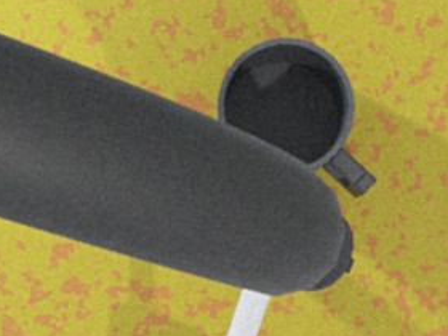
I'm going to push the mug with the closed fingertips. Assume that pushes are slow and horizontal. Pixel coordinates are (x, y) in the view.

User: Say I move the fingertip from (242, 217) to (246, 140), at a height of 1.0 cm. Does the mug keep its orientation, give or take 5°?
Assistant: No.

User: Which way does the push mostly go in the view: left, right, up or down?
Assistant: up
